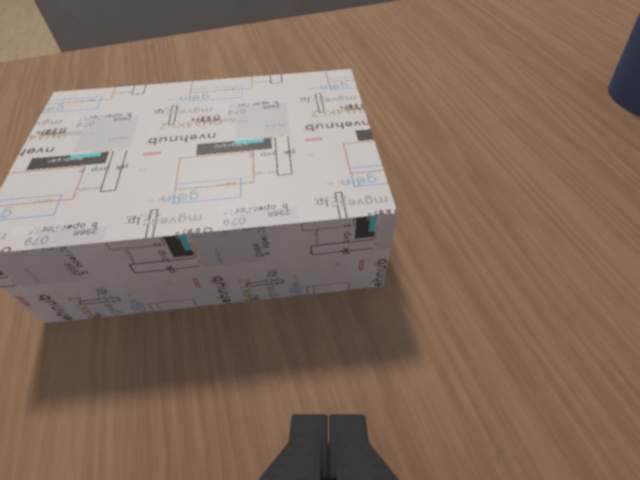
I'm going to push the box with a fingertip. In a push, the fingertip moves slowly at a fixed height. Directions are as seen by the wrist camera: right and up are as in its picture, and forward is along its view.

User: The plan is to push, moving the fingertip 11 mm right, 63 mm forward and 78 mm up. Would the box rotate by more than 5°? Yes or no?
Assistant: Yes

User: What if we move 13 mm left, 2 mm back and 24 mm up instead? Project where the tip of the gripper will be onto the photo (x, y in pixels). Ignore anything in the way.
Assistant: (284, 343)

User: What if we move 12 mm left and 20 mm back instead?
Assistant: (280, 461)
